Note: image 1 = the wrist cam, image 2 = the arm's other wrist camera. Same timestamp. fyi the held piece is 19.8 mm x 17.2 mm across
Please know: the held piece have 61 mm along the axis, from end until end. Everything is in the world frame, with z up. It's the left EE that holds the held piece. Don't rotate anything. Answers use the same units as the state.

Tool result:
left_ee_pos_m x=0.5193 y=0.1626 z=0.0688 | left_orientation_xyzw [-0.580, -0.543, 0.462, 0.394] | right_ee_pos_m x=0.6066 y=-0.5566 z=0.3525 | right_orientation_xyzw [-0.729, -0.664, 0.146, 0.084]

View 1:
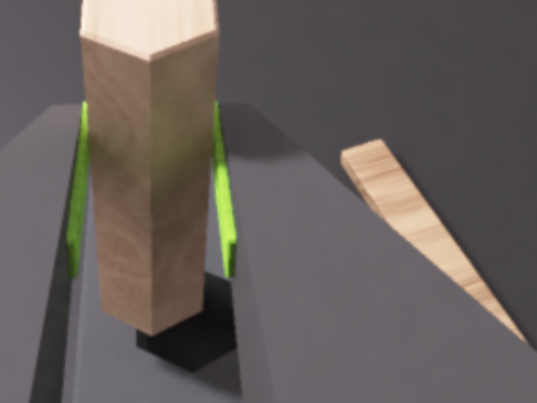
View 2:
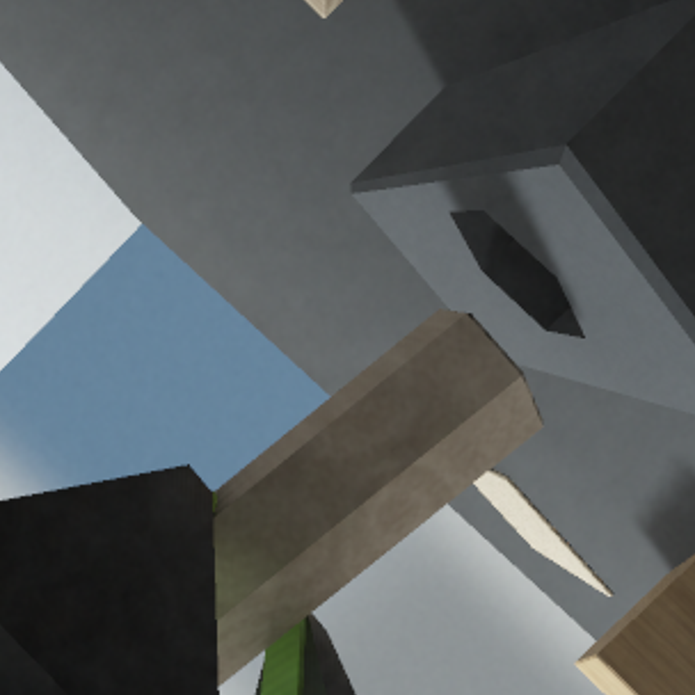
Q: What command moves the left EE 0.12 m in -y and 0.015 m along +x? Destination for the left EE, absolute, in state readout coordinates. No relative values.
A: x=0.5343 y=0.0426 z=0.0688
